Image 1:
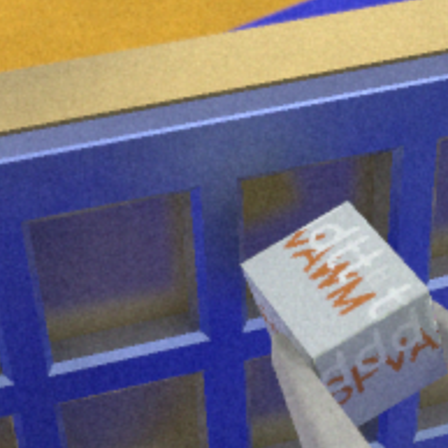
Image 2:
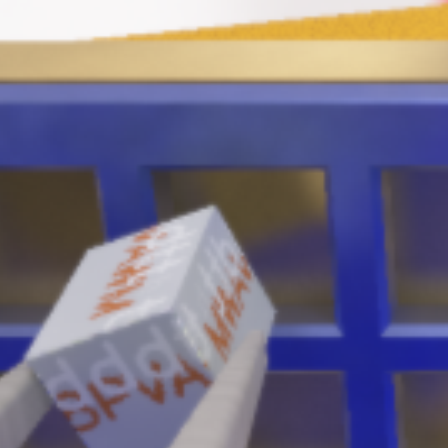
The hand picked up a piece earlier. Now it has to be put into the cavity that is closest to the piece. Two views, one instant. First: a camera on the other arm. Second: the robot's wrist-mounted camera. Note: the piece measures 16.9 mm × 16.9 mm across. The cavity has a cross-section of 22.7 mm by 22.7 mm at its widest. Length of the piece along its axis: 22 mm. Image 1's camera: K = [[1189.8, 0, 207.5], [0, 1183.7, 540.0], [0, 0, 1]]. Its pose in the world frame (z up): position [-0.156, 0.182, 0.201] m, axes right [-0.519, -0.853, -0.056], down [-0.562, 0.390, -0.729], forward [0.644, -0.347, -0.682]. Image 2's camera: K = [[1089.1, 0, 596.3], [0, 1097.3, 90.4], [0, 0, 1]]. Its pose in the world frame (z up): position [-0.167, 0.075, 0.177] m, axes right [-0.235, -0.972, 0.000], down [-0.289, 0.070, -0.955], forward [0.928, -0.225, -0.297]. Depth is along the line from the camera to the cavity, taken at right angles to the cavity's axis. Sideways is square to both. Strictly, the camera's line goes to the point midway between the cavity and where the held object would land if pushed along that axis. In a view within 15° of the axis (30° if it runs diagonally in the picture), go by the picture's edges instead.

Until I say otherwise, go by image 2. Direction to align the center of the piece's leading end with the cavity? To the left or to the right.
Right
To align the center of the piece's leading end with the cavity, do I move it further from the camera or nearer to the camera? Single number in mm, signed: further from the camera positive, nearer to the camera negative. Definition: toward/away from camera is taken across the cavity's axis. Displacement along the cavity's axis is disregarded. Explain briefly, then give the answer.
Image 2: leading end at (184, 280), cavity at (242, 253)
Image 1: leading end at (308, 274), cavity at (320, 242)
Let g be the gap along the axis, d the offset away from image 2's camera, and s the offset to the right in image 2
s ≈ -3.9 mm
In image 2 it looks 6.6 mm out along the axis: 0.51 g + 0.86 d + 0.02 s = 6.6
In image 1 it looks -4.1 mm across the axis (right is positive): -0.95 d + 0.31 s = -4.1
Solving: g = 8.0 mm, d = 3.0 mm
=> -3.0
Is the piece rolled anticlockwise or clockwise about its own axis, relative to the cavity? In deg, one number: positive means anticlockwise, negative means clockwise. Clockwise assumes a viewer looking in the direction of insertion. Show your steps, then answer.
Across its leading end, its midline runs from (151, 227) to (215, 331)
Matched to the cavity, that would run from (174, 222) to (194, 335)
So it's rolled about 19° anticlockwise
=> +19
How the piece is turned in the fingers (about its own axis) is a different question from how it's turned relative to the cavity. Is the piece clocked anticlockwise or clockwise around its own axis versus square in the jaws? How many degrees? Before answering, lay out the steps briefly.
Across its leading end, its midline runs from (151, 227) to (215, 331)
Square in the fingers, that would run from (173, 222) to (194, 335)
So it's rolled about 19° anticlockwise
=> Anticlockwise, 19°
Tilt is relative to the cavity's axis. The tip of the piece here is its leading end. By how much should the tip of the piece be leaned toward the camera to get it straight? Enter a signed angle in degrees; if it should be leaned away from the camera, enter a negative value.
-2°
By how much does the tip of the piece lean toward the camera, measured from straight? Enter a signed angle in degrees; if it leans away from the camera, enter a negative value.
2°
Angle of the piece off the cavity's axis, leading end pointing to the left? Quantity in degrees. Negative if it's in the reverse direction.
+9
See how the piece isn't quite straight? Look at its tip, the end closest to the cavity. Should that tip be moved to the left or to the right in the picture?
Right
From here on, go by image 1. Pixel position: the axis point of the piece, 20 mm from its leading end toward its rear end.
(377, 359)
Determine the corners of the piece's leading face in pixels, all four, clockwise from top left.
(239, 263), (346, 200), (371, 285), (273, 343)
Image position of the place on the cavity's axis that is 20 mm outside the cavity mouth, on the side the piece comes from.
(375, 310)
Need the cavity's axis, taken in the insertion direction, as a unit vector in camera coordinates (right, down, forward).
[-0.30, -0.64, 0.71]
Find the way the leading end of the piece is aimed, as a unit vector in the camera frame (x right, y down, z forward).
[-0.40, -0.69, 0.60]
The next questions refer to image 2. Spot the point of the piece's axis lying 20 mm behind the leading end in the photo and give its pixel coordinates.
(140, 383)
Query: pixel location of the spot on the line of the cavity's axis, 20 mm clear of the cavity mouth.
(189, 329)
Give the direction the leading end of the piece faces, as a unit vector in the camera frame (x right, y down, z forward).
[-0.10, -0.41, 0.91]
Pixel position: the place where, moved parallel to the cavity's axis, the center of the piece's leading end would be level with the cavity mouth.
(205, 253)
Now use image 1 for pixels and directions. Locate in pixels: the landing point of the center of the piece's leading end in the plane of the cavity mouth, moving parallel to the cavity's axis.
(288, 249)
